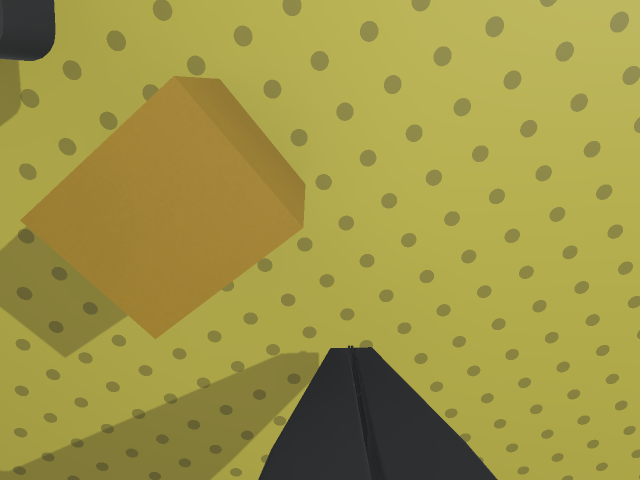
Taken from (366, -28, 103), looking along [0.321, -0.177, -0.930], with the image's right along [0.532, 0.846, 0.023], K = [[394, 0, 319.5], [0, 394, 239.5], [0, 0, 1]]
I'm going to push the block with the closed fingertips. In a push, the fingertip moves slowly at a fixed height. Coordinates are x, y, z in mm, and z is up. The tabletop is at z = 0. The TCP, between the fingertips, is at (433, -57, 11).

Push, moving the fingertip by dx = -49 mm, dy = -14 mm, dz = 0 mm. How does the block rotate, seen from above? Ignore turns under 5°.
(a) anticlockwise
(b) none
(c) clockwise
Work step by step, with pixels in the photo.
The push goes from (350, 357) to (204, 248).
In the photo, it goes mostly left.
The center of mass is at (190, 198). Projected to the push's height, it's at (197, 192).
The push's line passes below the center of mass.
Pushing left, below the center of mass, turns it clockwise.
Answer: c
